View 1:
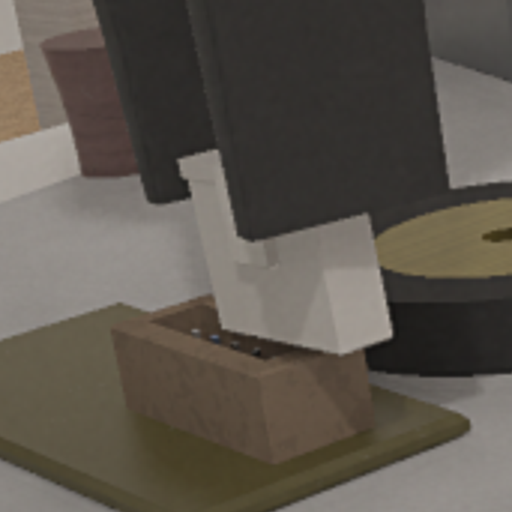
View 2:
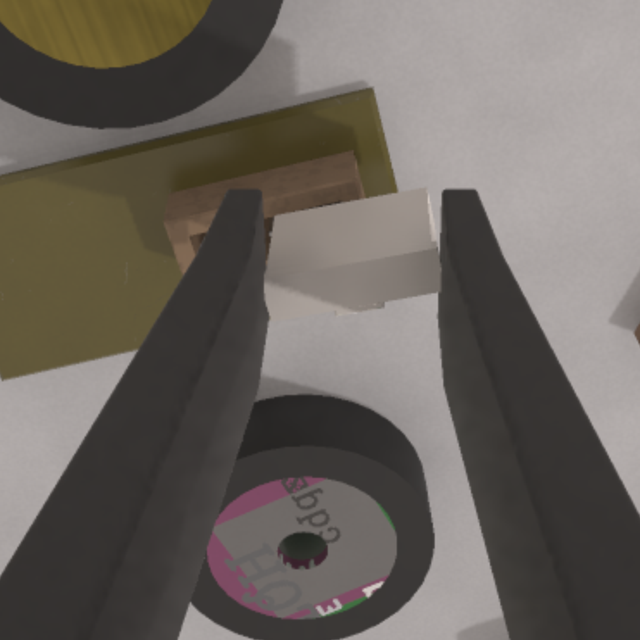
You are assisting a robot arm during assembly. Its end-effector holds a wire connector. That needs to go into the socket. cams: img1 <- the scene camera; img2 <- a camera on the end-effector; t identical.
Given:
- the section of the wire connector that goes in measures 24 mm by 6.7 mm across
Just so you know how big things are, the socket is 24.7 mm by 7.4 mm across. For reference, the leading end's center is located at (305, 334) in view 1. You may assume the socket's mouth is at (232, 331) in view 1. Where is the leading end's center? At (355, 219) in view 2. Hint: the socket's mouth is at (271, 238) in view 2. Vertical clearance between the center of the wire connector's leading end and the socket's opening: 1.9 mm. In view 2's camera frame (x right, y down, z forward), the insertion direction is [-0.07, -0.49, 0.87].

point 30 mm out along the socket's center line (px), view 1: (184, 68)
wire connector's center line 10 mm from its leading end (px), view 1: (286, 245)
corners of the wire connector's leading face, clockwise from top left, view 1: (222, 331), (272, 314), (393, 337), (341, 356)
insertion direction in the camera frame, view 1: [0.08, 0.91, 0.41]
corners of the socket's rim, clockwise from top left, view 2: (188, 236), (341, 200), (352, 240), (202, 275)
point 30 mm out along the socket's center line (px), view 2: (269, 343)
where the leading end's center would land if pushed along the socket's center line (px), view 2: (354, 213)
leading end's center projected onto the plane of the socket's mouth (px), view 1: (308, 350)
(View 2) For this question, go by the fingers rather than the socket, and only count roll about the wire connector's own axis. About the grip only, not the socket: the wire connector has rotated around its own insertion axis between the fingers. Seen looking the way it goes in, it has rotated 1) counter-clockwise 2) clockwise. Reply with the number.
1
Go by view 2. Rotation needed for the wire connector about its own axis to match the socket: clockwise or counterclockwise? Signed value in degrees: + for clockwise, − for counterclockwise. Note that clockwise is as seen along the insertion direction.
-1
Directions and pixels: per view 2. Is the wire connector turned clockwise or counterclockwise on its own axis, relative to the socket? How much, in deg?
1 degree clockwise
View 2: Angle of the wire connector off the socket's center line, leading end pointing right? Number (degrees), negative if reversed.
+4
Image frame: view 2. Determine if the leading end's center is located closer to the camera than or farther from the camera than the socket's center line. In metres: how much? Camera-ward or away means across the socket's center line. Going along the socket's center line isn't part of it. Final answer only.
0.0037 m closer
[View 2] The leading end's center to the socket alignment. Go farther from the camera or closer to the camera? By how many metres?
0.0037 m farther
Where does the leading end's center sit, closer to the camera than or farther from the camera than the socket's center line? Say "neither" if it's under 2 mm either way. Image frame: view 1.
closer
